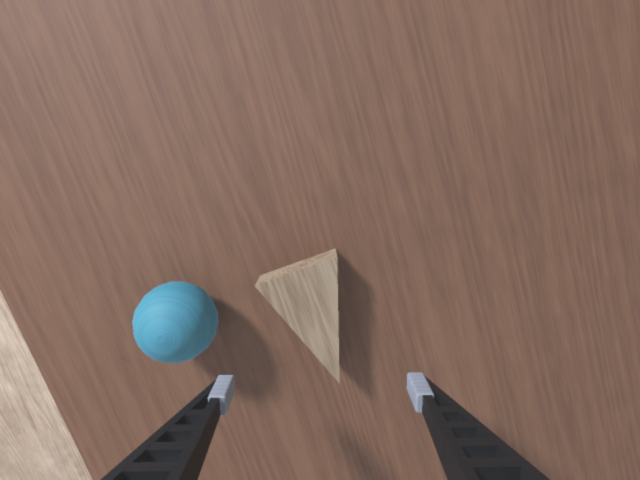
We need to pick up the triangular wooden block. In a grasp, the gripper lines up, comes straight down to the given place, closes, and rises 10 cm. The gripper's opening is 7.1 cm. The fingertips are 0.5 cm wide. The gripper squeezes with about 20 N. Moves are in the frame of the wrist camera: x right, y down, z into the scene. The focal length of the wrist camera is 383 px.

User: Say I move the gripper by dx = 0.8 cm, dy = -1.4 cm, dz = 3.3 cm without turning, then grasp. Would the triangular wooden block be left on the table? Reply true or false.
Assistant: false

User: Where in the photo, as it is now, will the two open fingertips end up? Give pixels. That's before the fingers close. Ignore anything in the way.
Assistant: (265, 330) and (407, 329)
